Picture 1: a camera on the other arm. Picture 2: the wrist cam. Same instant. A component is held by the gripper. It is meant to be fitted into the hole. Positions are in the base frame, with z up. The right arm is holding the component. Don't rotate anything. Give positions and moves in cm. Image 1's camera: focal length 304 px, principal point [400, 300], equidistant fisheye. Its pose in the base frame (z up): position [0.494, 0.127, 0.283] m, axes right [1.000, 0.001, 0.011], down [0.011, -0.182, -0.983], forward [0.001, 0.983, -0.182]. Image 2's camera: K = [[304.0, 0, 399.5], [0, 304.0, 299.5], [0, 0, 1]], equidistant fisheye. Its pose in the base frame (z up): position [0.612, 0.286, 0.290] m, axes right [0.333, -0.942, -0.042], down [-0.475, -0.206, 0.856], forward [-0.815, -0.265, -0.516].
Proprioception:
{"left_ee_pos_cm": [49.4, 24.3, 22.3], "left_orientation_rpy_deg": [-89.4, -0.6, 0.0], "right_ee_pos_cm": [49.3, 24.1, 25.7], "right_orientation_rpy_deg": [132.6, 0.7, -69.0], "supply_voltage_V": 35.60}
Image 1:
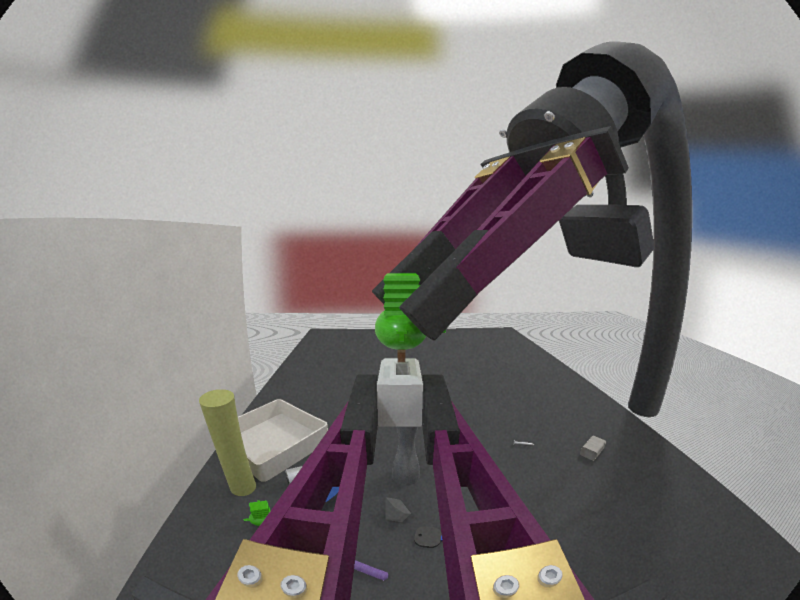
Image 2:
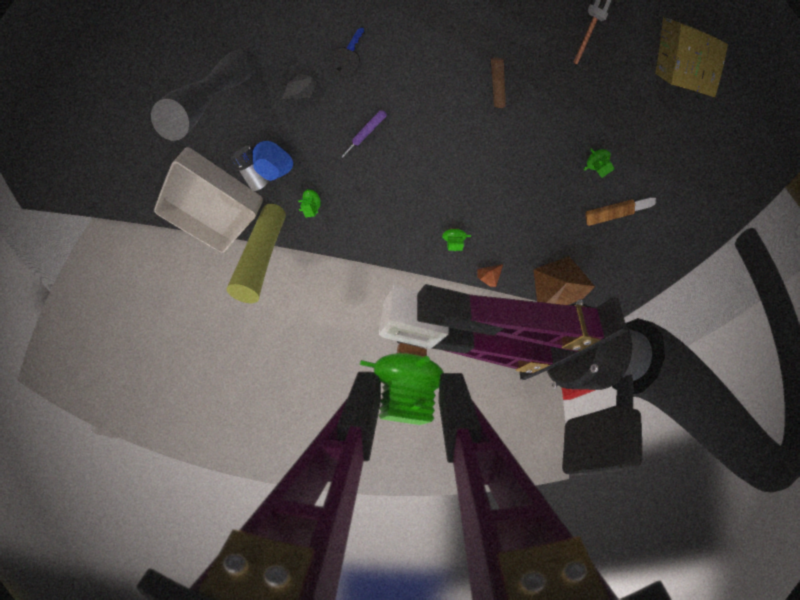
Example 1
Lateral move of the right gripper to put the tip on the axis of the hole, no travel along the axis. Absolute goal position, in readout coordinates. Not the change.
[49.3, 24.1, 25.7]
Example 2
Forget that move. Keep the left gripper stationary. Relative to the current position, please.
[0.0, 0.0, 0.0]
